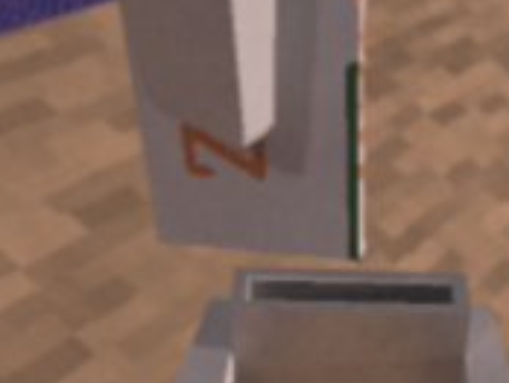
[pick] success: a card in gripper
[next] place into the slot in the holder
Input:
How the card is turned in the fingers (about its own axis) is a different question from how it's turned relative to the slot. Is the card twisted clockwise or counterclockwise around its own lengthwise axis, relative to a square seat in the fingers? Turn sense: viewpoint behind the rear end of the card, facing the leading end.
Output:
counterclockwise
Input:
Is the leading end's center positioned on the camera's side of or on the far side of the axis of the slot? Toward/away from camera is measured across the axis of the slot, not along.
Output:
camera's side
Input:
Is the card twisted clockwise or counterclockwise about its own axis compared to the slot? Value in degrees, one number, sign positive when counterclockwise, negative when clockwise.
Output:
-10
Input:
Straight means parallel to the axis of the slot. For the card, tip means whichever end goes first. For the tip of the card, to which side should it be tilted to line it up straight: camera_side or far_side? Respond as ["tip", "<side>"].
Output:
["tip", "far_side"]
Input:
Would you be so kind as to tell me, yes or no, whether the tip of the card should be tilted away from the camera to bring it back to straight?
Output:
Yes
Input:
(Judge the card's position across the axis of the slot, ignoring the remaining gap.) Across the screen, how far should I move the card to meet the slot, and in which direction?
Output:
11.0 mm to the right
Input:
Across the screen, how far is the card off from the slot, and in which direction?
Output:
11.0 mm to the left
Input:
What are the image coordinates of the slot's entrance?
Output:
(351,289)
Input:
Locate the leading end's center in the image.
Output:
(260,247)
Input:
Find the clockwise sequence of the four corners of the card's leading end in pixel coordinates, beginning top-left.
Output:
(163,233), (363,251), (360,262), (158,243)
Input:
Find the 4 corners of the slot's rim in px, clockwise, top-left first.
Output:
(249,277), (451,282), (453,302), (247,297)
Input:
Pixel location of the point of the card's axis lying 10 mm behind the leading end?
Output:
(253,171)
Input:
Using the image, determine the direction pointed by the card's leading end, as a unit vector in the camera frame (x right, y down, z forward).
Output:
[0.00, 0.73, 0.69]
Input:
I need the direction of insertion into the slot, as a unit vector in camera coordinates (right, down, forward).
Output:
[-0.04, 0.69, 0.73]
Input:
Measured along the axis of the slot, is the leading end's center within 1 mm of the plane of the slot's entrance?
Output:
no
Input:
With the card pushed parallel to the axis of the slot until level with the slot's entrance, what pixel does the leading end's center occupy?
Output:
(262,310)
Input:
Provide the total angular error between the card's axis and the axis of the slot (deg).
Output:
4 deg
